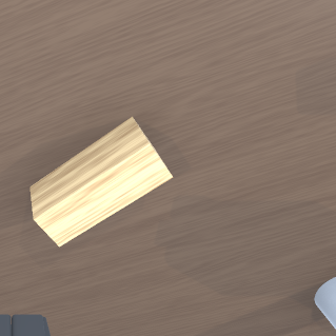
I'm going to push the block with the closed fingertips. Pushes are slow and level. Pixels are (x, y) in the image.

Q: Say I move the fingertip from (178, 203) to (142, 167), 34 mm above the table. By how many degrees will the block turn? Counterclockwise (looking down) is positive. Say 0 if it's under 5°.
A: 26
